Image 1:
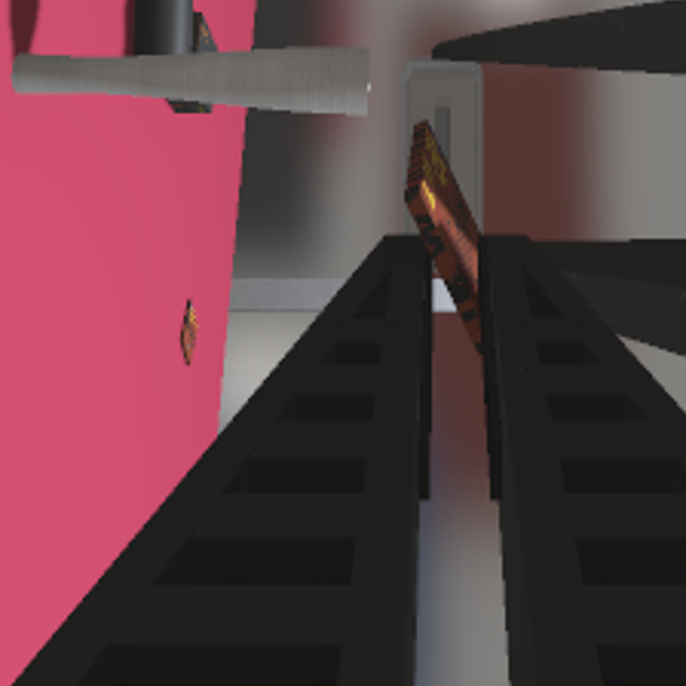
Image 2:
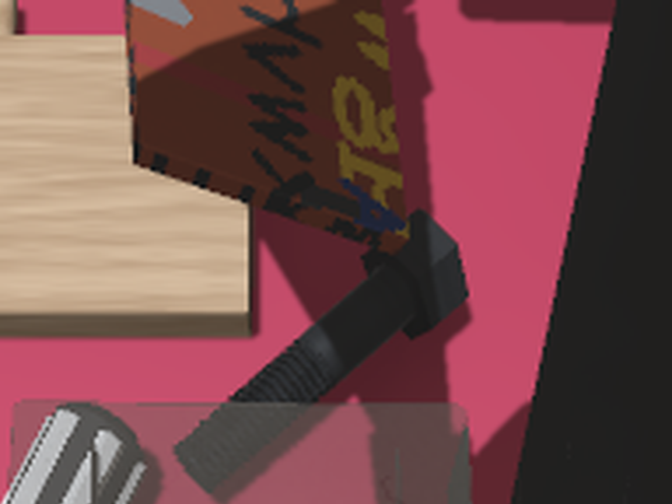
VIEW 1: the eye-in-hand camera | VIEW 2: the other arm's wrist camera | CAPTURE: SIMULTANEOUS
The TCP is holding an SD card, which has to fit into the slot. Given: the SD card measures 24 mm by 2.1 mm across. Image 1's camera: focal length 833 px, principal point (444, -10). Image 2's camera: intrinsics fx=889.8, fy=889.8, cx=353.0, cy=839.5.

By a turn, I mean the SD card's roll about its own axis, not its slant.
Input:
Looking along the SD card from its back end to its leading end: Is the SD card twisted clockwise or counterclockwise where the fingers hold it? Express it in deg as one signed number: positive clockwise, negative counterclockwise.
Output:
-25

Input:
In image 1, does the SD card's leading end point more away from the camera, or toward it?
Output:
away
